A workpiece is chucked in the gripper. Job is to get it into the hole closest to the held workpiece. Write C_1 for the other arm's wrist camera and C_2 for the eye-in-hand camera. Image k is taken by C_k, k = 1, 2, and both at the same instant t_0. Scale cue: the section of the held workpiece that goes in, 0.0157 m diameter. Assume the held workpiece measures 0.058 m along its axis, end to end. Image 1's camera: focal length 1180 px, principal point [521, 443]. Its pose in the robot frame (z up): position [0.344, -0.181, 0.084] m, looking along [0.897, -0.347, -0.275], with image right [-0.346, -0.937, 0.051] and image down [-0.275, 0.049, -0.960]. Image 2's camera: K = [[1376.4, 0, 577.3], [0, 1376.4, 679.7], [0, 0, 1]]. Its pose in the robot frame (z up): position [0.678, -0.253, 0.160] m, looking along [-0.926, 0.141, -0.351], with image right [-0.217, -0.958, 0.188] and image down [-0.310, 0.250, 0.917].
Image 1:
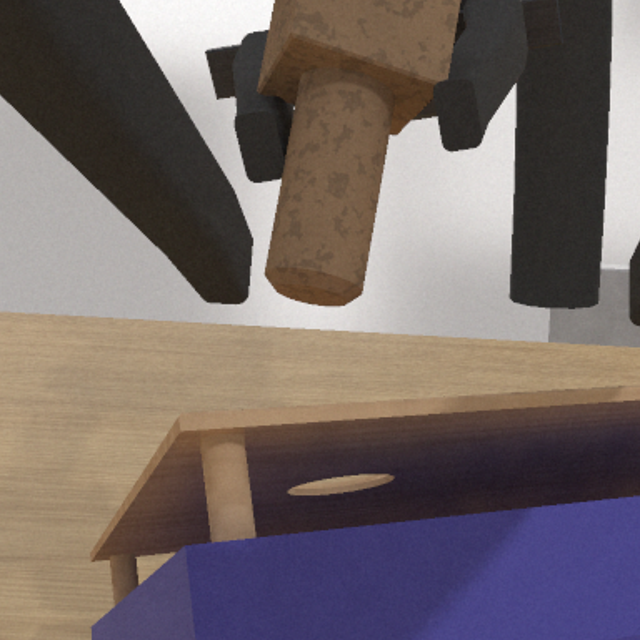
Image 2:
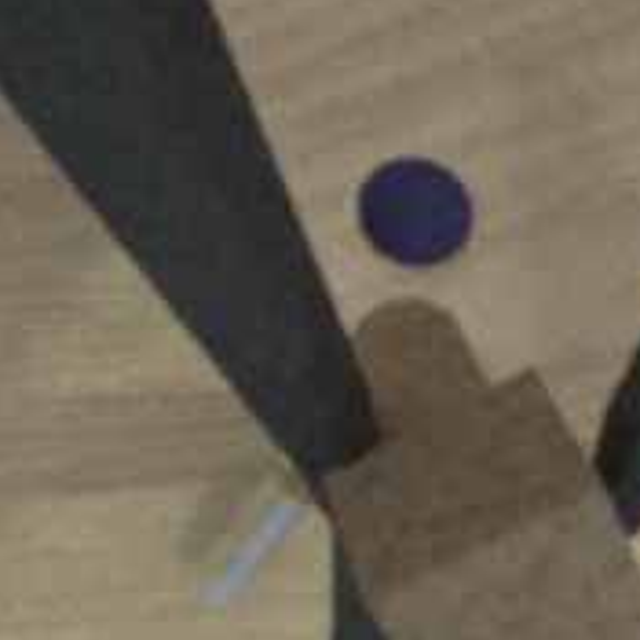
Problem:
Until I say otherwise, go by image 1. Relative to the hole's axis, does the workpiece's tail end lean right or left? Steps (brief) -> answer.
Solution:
Leading end at [311, 295]
50 mm back along its center line: [362, 8]
If it were straight, that would be at [273, 9]
The difference has a component of 88.8 px right
At about 6.06 px/mm, that's 88.8 / 6.06 = 14.7 mm
Its tail end leans asin(14.7 / 50) = 17° that way, so its leading end points left
Final answer: right
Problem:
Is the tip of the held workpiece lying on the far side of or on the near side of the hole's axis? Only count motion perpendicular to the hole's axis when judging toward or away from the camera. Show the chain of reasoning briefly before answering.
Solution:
Image 1: leading end at [311, 295], hole at [339, 472]
Image 2: leading end at [401, 346], hole at [414, 218]
Let g be the gap along the axis, d the offset away from image 1's camera, and s the offset to the right in image 1
s ≈ -0.6 mm
In image 1 it looks 28.6 mm out along the axis: 0.99 g - 0.16 d = 28.6
In image 2 it looks 15.9 mm out along the axis: 0.42 g - 0.87 d - 0.26 s = 15.9
Solving: g = 28.2 mm, d = -4.5 mm
Final answer: near side
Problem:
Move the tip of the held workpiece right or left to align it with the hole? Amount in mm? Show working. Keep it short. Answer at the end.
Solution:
Leading end at [311, 295], hole at [339, 472]
Gap along the axis ≈ 28.2 mm
Pushed straight in, it lands at [334, 468]
Its miss has a component of 4.1 px left
Scale that way ≈ 6.41 px/mm
Offset = 4.1 / 6.41 = 0.6 mm
Final answer: 0.6 mm right
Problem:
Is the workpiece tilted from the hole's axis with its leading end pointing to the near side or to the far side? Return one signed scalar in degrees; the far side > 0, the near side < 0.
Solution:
3
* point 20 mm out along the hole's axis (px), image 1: [323, 352]
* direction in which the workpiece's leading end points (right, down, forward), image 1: [-0.14, 0.98, -0.15]
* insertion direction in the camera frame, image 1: [0.16, 0.97, -0.16]
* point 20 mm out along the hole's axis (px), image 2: [404, 283]
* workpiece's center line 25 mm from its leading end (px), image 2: [450, 451]
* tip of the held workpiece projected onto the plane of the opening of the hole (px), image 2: [415, 249]
